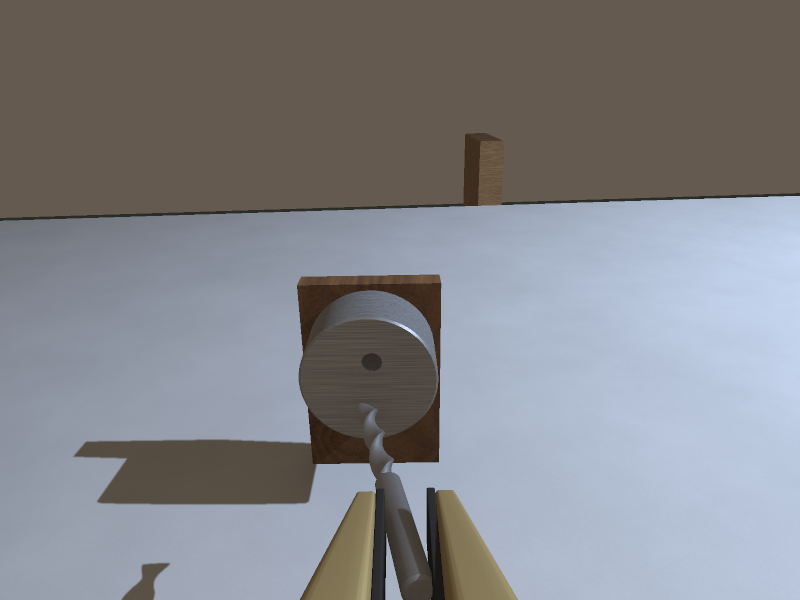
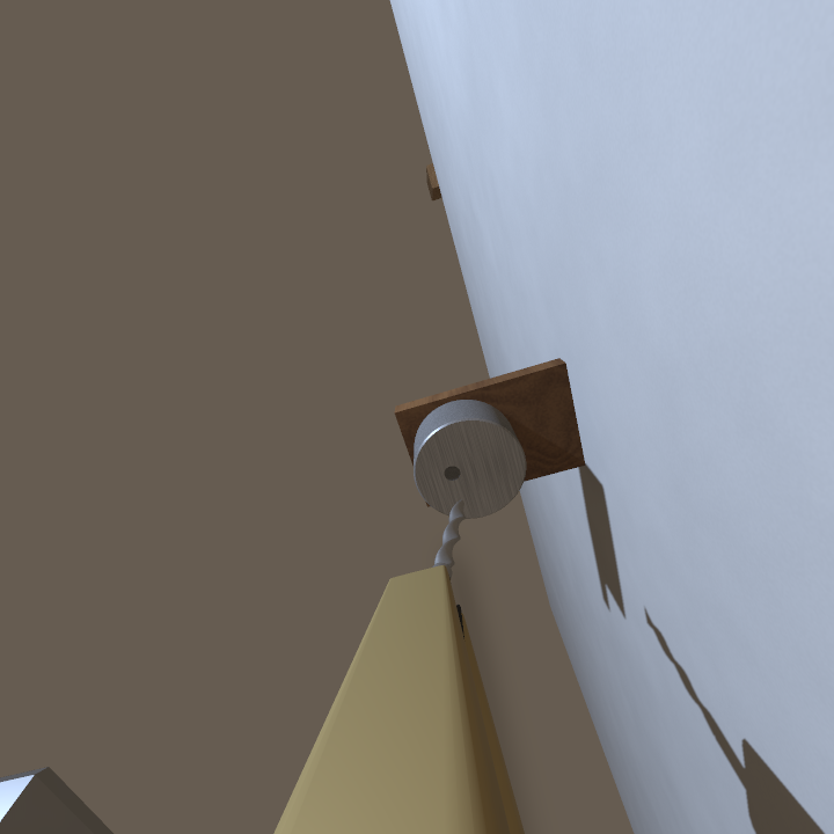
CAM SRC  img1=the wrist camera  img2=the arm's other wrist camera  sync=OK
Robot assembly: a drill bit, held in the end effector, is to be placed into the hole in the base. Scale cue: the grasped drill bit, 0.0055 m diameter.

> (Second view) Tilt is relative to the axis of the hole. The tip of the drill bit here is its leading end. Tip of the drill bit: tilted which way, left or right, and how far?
11° to the right

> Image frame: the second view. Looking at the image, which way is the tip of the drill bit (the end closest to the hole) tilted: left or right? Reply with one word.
right

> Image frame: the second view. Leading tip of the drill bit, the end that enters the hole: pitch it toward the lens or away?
Toward the lens

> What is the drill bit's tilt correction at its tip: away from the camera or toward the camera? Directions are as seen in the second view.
The tip needs 8° toward the camera.

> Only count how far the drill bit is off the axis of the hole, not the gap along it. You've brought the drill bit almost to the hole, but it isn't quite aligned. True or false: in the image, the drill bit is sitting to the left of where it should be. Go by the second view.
False
